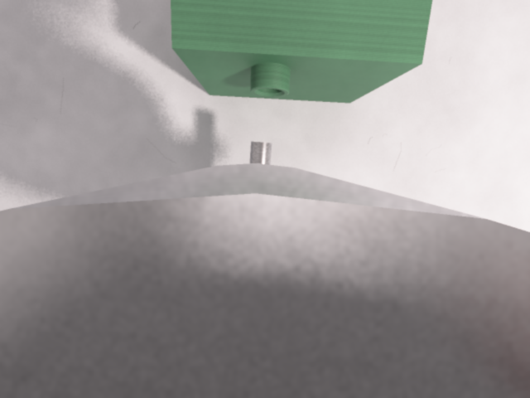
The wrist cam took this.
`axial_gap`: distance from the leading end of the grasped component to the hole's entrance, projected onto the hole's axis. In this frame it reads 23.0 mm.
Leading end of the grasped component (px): [261, 142]
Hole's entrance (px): [269, 92]

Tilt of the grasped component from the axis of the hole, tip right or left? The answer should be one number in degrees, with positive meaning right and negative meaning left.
+2
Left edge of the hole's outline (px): [256, 92]

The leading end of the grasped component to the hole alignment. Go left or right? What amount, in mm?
Right, 2.8 mm

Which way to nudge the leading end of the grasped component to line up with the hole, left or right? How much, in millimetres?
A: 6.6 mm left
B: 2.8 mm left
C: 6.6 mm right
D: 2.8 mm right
D
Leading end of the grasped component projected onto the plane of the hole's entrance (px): [263, 93]

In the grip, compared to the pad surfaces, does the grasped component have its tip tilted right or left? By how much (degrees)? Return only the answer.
Right, 3 degrees
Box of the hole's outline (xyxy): [257, 89, 282, 95]
